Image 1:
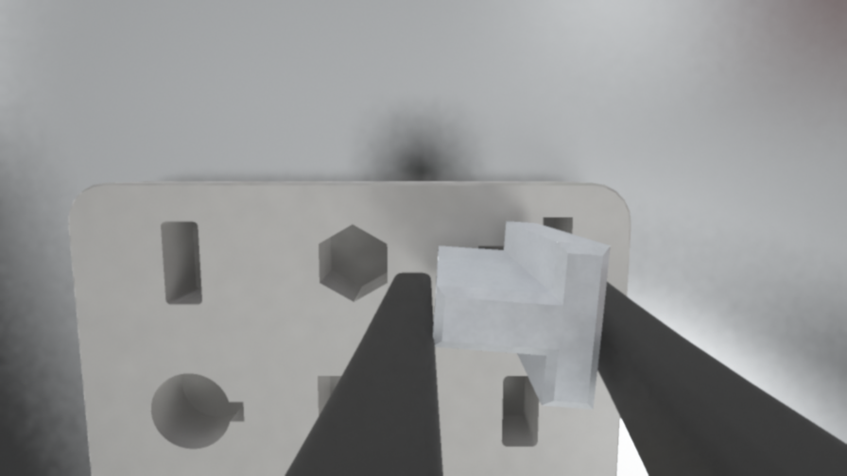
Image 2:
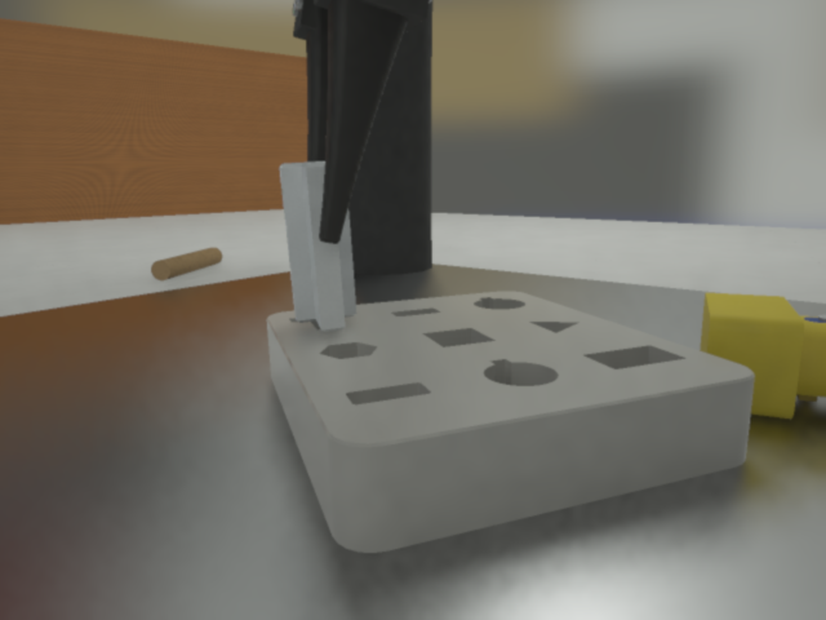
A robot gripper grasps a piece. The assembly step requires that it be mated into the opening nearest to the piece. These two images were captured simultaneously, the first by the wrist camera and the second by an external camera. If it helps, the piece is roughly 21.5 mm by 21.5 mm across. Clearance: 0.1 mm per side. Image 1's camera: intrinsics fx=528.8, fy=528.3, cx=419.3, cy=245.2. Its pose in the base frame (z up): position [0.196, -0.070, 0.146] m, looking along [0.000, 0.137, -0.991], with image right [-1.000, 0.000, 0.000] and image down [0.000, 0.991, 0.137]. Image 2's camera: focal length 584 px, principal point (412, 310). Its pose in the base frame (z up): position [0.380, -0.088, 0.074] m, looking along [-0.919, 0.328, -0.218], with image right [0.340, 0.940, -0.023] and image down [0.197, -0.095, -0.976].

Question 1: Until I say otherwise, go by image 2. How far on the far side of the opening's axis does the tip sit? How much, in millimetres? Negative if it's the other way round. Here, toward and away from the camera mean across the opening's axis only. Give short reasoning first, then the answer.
Image 2: tip at (329, 323), opening at (322, 321)
Image 1: tip at (483, 266), opening at (524, 263)
Let g be the gap along the axis, d the offset away from image 2's camera, and s the offset to the right in image 2
s ≈ 2.2 mm
In image 2 it looks -0.7 mm out along the axis: 0.97 g + 0.23 d = -0.7
In image 1 it looks -6.5 mm out along the axis: 0.26 g + 0.84 d + 0.48 s = -6.5
Solving: g = 1.5 mm, d = -9.5 mm
Final answer: -9.5
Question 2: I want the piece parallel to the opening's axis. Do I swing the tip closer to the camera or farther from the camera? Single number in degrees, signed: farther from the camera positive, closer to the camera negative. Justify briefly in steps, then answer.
If it were straight, the piece would be seen about 76° from end-on
It's seen about 74° from end-on
Its rear end leans 76 - 74 = 2° closer to the camera, so its tip points farther from the camera
Final answer: -2
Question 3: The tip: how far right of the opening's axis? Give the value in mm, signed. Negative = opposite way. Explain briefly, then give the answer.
Tip at (329, 323), opening at (322, 321)
Gap along the axis ≈ 1.5 mm
Pushed straight in, it lands at (329, 327)
Its miss has a component of 6.0 px right
Scale that way ≈ 2.8 px/mm
Offset = 6.0 / 2.8 = 2.1 mm
Final answer: 2.1
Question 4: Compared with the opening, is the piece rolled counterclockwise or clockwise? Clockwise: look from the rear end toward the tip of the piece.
Clockwise
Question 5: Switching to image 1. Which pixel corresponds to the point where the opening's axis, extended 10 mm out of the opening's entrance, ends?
(533, 271)
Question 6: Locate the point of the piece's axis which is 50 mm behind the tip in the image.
(513, 315)
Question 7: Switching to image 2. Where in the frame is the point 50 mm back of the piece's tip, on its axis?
(316, 178)
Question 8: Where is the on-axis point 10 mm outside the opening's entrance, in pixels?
(321, 295)
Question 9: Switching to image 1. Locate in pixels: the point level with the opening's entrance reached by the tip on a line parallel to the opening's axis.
(483, 264)
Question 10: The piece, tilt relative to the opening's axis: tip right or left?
Right
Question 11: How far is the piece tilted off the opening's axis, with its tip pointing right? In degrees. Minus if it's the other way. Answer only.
2
